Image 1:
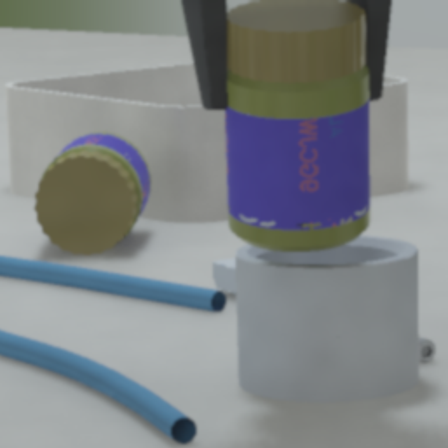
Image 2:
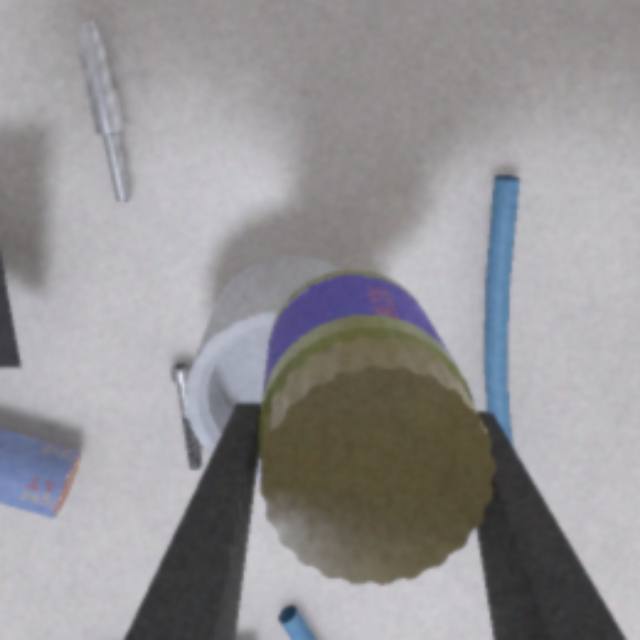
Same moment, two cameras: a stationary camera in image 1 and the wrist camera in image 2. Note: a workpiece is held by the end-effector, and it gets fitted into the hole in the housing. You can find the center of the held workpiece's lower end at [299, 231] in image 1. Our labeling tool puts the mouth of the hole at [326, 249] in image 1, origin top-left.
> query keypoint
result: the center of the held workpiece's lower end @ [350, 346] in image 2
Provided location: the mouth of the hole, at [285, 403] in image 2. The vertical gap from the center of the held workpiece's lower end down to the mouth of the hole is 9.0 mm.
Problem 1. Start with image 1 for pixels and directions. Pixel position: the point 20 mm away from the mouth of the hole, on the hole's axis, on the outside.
[325, 171]
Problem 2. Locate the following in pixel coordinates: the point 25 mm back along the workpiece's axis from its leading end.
[297, 131]
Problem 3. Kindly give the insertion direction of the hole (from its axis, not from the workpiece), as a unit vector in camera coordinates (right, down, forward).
[0.02, 0.96, 0.28]
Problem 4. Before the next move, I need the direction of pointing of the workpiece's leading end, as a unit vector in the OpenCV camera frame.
[0.02, 0.90, 0.43]
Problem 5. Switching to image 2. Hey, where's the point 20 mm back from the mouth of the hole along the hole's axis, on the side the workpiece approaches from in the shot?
[278, 457]
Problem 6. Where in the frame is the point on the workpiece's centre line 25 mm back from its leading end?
[360, 394]
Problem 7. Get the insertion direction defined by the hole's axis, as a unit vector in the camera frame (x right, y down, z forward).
[-0.02, -0.31, 0.95]
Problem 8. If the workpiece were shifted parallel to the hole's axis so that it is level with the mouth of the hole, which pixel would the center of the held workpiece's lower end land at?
[350, 327]
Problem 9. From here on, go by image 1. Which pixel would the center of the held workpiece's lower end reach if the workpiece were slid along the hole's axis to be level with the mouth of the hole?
[300, 267]
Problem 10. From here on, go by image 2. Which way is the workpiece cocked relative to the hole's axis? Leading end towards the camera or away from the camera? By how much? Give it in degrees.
9° away
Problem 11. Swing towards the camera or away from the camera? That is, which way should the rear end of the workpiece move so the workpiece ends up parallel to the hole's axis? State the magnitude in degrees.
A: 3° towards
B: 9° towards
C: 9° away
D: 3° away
C
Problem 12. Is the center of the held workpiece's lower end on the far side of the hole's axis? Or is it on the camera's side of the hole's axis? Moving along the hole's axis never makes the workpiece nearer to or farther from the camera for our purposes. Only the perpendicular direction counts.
camera's side
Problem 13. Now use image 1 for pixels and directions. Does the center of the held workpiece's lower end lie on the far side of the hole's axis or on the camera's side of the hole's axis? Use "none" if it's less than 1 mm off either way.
camera's side
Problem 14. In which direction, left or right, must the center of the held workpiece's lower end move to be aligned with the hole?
right
